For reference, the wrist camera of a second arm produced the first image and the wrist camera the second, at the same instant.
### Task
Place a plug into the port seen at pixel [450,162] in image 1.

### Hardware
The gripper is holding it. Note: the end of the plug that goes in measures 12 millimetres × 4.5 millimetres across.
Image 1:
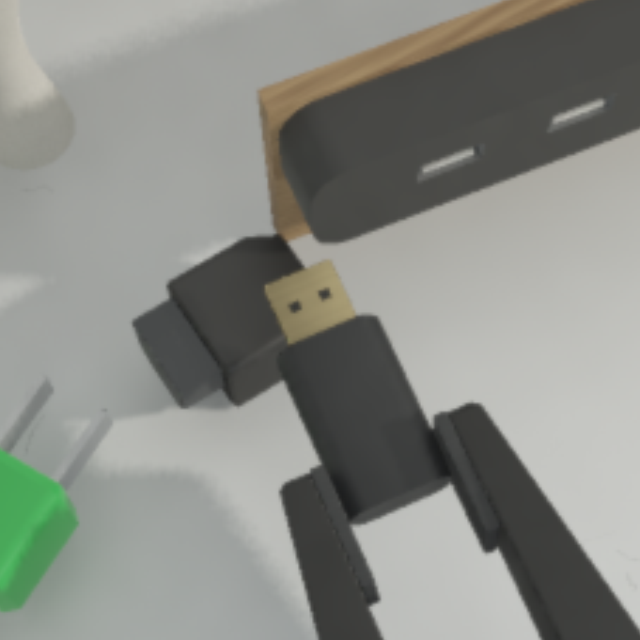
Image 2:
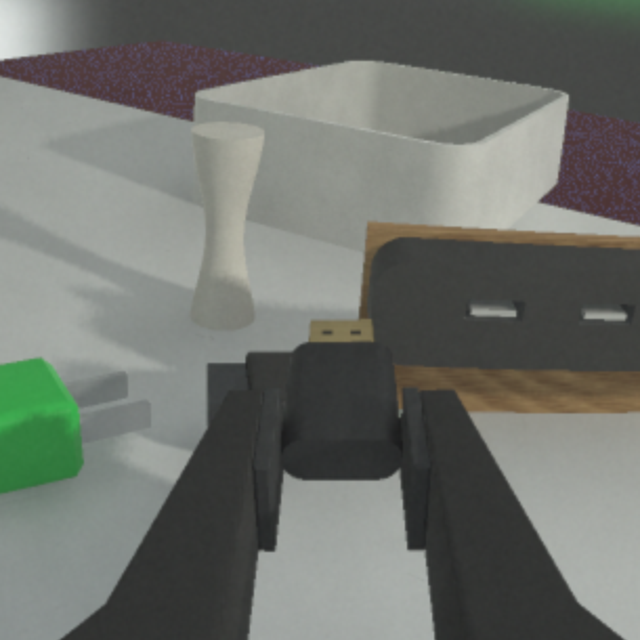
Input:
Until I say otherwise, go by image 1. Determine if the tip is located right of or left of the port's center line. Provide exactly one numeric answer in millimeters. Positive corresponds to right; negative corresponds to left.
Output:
-31.4
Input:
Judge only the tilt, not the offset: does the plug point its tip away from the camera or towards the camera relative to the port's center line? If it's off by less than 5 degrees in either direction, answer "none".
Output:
none
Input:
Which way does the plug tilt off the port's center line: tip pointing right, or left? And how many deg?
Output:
0 degrees
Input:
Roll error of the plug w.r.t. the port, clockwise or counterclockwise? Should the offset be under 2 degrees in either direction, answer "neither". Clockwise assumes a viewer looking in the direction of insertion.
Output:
Counterclockwise
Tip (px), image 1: [298, 277]
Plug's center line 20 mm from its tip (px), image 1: [345, 380]
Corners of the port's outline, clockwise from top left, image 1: [418, 167], [484, 142], [482, 157], [417, 182]
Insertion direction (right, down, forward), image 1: [-0.41, -0.88, 0.25]
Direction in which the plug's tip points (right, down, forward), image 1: [-0.41, -0.88, 0.25]
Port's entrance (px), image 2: [495, 310]
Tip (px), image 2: [341, 329]
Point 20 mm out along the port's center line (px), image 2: [514, 358]
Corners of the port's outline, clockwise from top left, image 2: [467, 299], [525, 301], [522, 322], [464, 320]
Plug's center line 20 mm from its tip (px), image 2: [341, 382]
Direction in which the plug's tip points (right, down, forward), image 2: [0.02, -0.25, 0.97]
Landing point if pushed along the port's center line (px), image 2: [341, 309]
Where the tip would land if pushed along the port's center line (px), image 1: [277, 232]
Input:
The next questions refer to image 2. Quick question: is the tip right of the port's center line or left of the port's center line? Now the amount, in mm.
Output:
30.9 mm left
